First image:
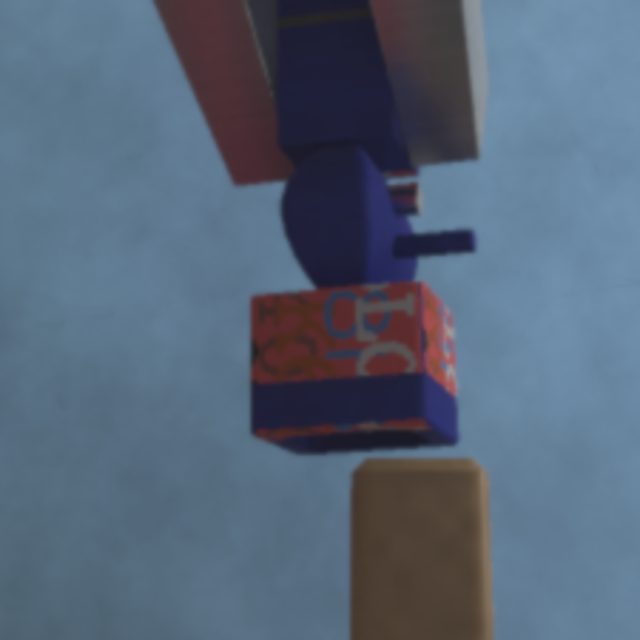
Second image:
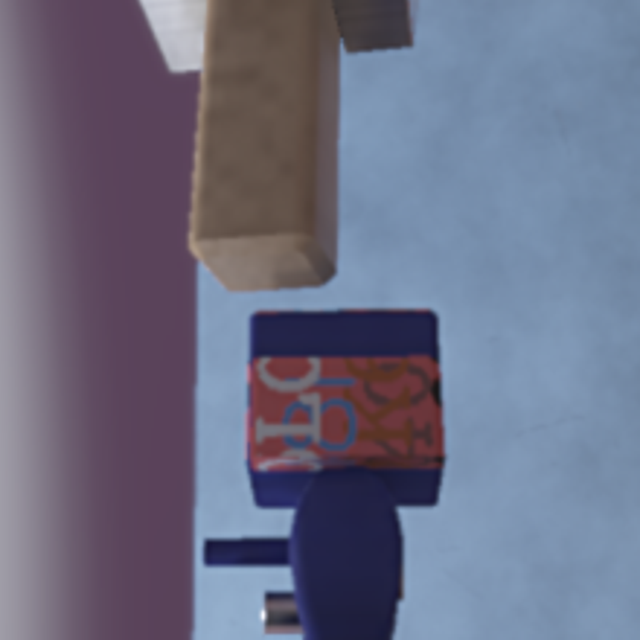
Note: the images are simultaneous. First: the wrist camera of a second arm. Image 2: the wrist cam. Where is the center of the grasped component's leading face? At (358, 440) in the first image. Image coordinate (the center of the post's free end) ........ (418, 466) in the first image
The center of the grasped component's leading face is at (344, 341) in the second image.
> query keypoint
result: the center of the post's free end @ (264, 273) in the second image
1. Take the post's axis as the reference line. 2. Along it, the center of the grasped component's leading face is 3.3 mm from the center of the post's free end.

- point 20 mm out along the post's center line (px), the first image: (414, 215)
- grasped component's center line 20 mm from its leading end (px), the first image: (352, 206)
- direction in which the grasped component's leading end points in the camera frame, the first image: [0.03, 0.91, -0.42]
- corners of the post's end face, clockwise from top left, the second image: (199, 258), (300, 251), (326, 286), (230, 293)
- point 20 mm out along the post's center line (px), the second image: (252, 547)
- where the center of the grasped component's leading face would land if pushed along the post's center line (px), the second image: (344, 301)
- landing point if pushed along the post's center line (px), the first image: (358, 482)
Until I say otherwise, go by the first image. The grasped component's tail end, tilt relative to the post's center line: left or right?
left
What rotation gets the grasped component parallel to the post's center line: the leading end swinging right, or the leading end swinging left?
left
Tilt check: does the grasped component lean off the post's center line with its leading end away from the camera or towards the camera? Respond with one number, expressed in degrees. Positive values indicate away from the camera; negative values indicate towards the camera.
2.2
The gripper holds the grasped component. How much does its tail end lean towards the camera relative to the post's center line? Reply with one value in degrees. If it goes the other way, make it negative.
2.2
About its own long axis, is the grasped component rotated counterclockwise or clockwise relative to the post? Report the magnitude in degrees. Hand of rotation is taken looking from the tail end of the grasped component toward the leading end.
12.9° clockwise
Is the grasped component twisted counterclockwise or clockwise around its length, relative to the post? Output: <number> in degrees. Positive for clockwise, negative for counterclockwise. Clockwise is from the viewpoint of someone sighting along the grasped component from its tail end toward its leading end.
12.9
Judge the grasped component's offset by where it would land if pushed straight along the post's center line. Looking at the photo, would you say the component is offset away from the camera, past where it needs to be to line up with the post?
Yes
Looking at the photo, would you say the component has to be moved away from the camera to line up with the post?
No
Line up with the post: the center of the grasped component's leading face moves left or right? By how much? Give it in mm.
4.7 mm right
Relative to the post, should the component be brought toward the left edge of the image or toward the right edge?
It should be brought toward the right edge.
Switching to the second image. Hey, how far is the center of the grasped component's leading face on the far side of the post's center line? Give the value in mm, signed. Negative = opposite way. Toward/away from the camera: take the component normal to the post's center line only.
6.4
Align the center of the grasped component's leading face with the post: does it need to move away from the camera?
no
